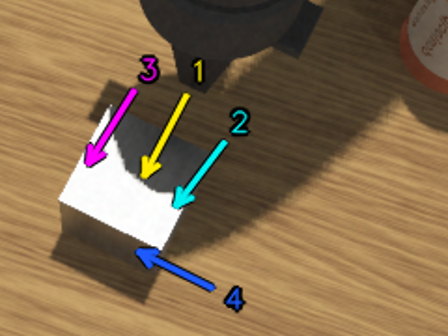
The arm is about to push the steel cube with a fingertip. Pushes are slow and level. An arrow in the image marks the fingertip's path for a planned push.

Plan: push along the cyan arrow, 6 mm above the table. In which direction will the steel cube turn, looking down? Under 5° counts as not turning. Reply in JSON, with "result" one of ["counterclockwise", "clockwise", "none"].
{"result": "clockwise"}
